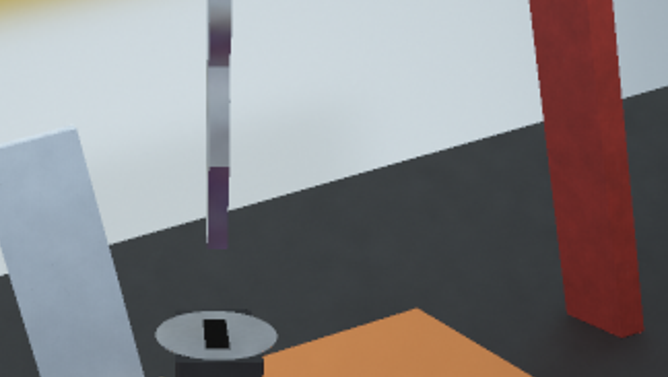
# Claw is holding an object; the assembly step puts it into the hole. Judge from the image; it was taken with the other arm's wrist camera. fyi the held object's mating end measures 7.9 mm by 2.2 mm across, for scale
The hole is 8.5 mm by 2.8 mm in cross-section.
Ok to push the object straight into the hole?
Yes. It's lined up and straight, so guide it straight in.
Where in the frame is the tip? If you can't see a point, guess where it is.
(216, 246)
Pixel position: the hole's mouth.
(216, 333)
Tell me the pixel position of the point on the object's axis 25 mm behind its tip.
(218, 13)
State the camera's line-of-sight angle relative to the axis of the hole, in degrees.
67°
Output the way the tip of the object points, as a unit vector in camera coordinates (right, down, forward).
[0.01, 0.97, 0.25]
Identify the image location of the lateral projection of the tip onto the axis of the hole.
(216, 246)
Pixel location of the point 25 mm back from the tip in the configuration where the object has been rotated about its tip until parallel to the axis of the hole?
(218, 13)
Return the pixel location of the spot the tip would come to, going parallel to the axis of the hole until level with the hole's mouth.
(216, 333)
